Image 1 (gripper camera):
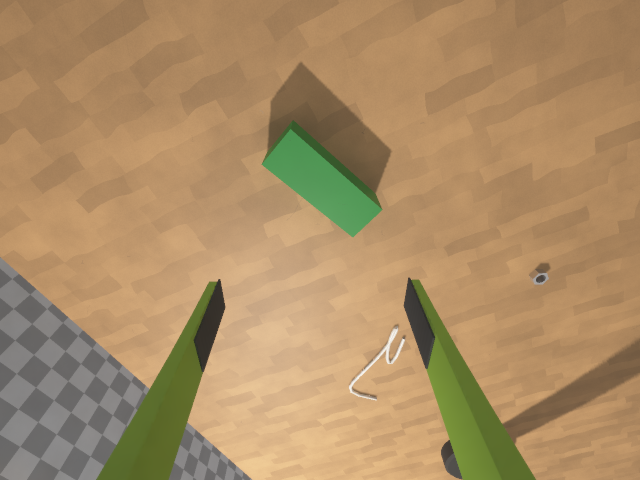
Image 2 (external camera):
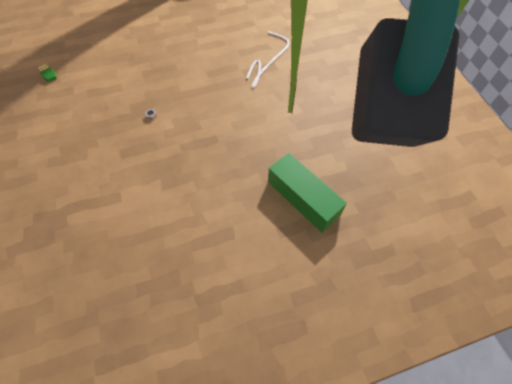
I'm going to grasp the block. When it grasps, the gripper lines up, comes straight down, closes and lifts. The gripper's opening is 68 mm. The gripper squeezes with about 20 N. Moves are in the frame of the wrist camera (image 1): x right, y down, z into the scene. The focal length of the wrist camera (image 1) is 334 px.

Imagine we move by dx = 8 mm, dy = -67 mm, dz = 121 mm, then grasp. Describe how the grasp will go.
A finger hits the block on the way in.

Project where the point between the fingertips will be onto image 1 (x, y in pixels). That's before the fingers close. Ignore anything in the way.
(328, 175)

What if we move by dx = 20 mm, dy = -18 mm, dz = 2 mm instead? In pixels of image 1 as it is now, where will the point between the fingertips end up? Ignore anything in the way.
(367, 244)

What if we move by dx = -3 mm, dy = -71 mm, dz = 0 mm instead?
(307, 102)

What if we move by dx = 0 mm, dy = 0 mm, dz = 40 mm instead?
(316, 279)

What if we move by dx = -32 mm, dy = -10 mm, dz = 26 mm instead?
(245, 260)
